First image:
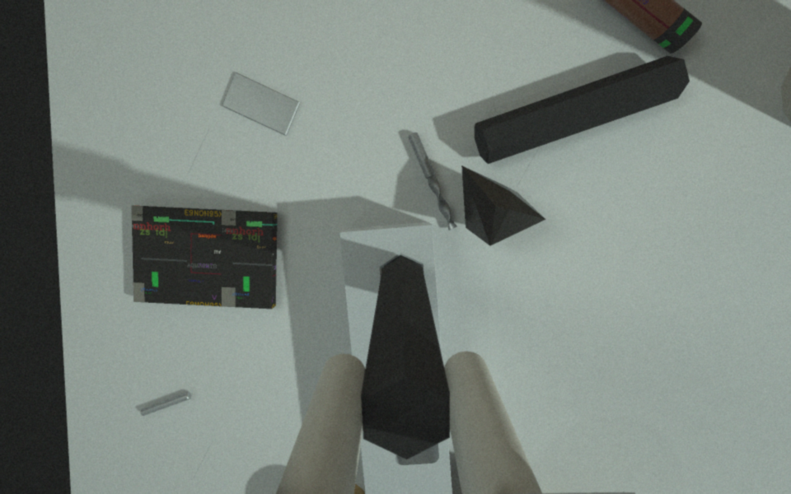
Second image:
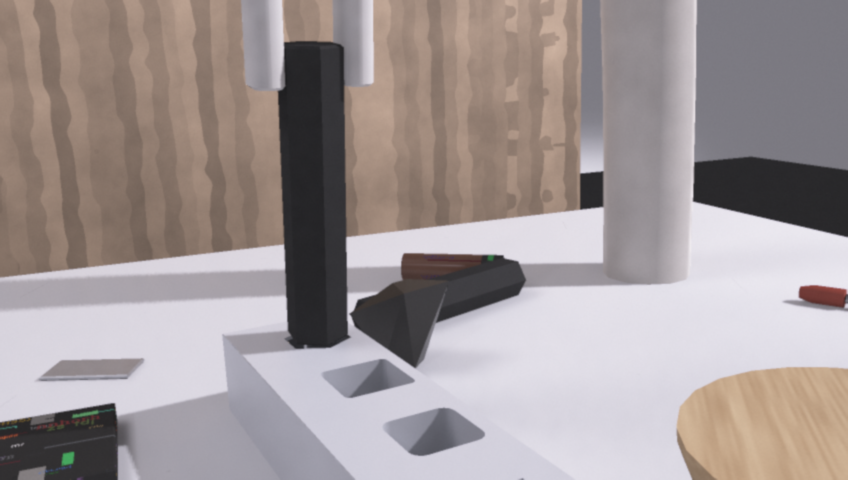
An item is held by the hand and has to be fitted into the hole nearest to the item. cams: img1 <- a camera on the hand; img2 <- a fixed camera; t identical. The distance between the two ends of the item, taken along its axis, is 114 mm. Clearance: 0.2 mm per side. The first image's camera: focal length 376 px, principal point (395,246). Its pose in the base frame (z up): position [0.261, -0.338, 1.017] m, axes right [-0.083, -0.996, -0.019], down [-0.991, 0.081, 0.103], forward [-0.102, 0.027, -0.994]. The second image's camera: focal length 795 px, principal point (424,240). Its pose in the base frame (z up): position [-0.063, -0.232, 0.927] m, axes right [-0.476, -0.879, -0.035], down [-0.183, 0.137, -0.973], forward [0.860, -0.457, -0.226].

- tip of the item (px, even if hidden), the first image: (402,278)
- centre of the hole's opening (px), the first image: (402,277)
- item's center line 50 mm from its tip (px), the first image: (403,314)
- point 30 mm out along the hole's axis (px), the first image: (402,289)
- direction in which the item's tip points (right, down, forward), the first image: [0.01, -0.22, 0.98]
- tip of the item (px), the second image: (317,334)
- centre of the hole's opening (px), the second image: (317,337)
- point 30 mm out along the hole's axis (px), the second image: (312,265)
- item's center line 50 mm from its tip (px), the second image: (314,215)
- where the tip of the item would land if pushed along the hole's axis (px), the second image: (317,337)
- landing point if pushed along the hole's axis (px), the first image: (402,277)
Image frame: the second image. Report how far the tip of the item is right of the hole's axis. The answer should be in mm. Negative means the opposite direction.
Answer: +0.1
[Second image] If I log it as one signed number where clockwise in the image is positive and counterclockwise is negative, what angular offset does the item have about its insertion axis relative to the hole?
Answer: 3°
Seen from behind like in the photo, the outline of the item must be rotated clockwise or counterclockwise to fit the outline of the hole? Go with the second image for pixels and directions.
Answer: counterclockwise
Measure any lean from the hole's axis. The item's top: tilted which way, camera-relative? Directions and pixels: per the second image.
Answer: Toward the camera.
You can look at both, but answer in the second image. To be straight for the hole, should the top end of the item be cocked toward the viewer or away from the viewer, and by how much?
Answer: Away from the viewer, 6°
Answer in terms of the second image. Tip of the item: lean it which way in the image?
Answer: Right
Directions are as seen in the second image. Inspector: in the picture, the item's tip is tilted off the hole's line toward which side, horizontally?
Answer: Left
